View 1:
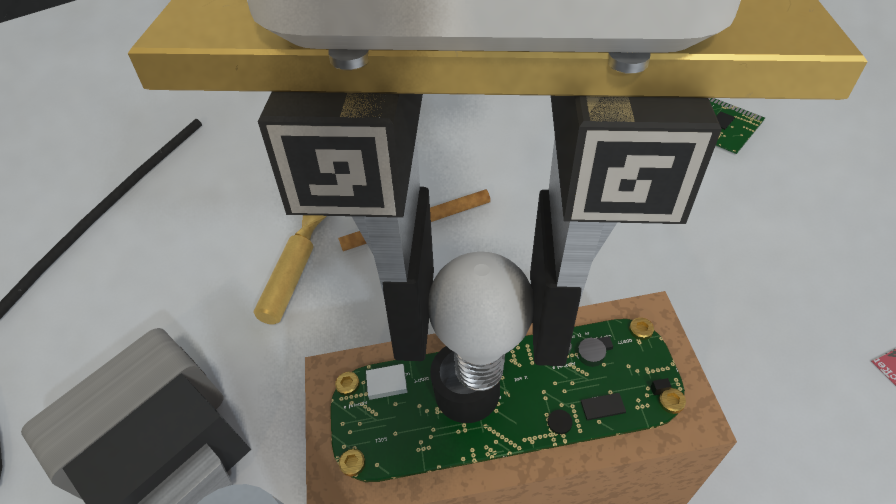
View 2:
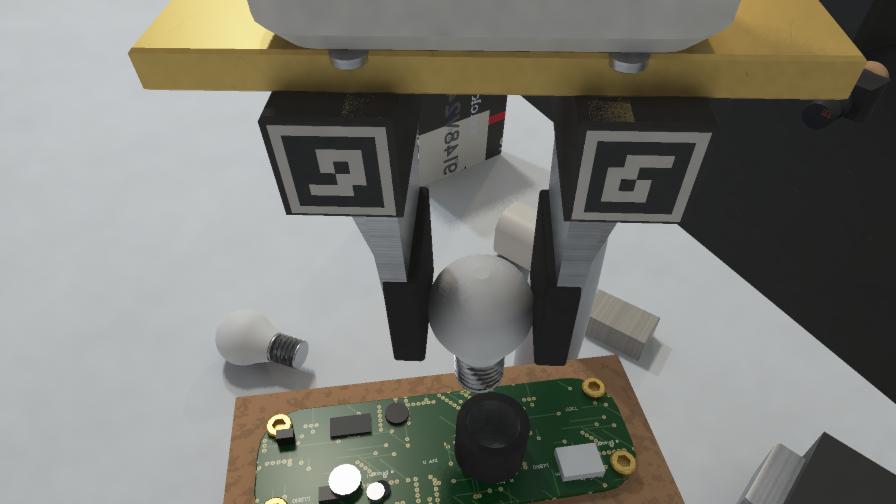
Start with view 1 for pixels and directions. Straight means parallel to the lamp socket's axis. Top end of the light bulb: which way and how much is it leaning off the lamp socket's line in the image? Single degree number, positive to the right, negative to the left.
4°

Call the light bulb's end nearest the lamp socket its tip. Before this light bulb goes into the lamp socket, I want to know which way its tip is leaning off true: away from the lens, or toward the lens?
Toward the lens

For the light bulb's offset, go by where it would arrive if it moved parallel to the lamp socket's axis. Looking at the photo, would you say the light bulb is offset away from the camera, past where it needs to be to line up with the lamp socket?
No

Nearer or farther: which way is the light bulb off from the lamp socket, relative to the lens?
Nearer

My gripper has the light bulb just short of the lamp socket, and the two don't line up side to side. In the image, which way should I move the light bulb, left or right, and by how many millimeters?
Left, 3.7 mm
